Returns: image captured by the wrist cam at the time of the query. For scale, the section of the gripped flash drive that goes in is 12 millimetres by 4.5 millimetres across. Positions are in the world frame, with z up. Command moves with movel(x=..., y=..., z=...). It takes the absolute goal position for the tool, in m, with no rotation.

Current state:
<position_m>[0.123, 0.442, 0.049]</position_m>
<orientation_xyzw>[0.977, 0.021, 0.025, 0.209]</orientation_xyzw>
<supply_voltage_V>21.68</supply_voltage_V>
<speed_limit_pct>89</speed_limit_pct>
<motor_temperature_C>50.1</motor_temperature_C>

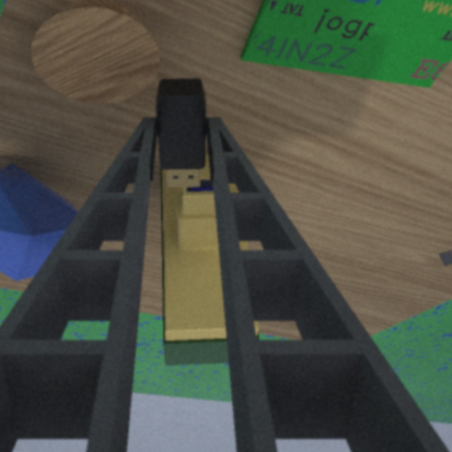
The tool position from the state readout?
[0.123, 0.442, 0.049]
